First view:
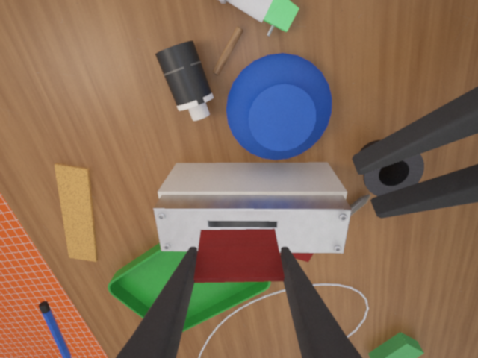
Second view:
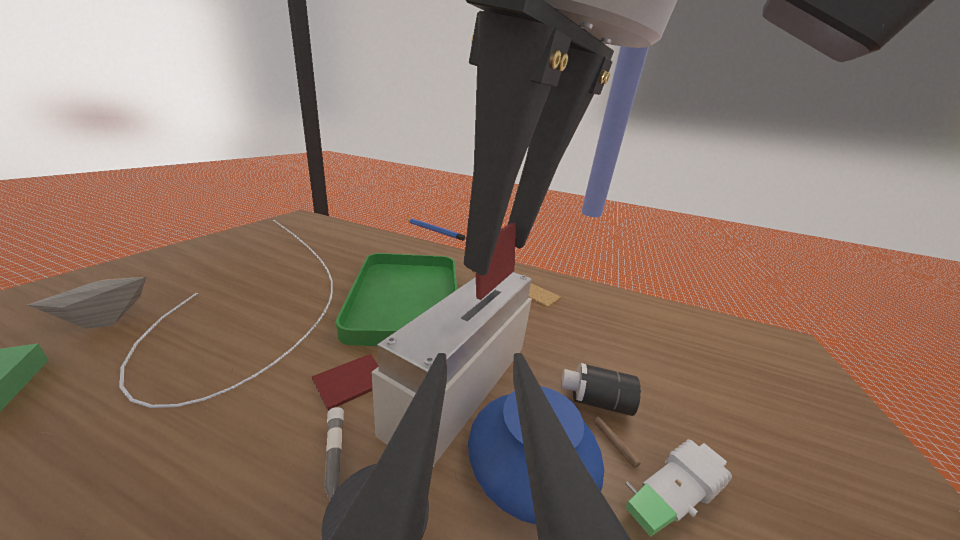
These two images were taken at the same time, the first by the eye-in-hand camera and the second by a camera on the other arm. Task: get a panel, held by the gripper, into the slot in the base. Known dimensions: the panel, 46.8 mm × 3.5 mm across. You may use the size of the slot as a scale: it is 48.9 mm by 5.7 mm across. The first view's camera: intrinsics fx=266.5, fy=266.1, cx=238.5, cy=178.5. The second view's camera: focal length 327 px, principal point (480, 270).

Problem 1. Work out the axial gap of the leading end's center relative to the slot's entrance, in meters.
0.018 m

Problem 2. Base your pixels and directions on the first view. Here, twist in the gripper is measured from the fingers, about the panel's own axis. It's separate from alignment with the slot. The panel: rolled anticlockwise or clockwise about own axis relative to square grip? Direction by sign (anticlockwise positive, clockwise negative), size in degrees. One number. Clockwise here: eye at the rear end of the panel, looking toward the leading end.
-0.2

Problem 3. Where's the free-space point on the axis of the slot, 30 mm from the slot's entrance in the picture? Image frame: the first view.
(240, 254)

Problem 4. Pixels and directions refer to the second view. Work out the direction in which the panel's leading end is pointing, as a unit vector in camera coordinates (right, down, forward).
[0.03, 0.90, 0.44]

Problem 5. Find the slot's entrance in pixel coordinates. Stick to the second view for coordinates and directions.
(482, 303)

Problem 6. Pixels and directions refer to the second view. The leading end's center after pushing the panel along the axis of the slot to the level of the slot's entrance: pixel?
(493, 306)

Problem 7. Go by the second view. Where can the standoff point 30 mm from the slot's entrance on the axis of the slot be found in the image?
(487, 265)

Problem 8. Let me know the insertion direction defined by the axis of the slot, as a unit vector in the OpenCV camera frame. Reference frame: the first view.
[0.04, -0.44, 0.90]

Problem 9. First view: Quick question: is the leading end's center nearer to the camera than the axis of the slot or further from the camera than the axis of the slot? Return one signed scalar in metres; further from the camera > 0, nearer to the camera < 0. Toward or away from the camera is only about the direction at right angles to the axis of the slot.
-0.008

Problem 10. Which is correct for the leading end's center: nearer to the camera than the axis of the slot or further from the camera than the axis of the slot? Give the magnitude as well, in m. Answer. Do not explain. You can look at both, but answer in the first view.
nearer, 0.008 m

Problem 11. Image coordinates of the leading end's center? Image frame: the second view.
(496, 283)

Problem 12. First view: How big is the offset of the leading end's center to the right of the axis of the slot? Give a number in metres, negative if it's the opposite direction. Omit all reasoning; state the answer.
-0.003

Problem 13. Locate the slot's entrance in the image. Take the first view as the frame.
(242, 224)

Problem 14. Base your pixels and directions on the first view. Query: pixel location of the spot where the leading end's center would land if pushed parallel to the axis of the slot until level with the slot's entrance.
(239, 215)

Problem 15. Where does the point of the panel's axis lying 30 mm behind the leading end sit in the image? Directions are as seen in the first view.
(239, 270)

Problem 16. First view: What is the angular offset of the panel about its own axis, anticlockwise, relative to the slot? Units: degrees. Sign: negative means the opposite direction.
-1.5

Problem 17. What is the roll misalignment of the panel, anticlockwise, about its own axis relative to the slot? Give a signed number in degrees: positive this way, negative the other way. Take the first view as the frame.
-1.5

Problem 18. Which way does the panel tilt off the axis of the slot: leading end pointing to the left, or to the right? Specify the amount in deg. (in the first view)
left, 4.1°

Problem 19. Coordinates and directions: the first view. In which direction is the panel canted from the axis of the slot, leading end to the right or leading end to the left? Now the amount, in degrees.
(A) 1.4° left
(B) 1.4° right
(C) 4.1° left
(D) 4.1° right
C

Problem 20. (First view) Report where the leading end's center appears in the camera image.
(237, 231)

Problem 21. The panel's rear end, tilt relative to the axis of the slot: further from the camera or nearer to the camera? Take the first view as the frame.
further

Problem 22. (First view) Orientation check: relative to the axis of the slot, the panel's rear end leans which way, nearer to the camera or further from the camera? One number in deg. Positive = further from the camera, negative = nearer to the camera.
6.3
